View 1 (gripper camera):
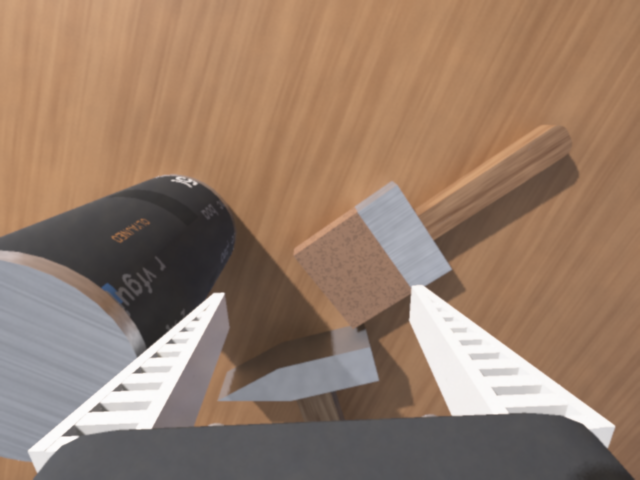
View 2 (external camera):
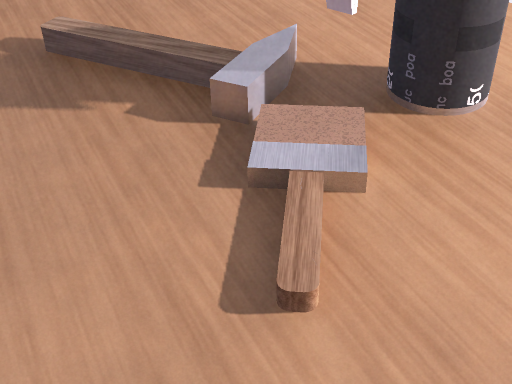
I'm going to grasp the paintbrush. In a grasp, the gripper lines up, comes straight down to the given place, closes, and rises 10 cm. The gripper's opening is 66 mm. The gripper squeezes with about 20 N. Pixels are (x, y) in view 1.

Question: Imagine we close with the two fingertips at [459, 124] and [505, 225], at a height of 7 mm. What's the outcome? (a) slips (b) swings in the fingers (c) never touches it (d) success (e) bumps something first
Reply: d
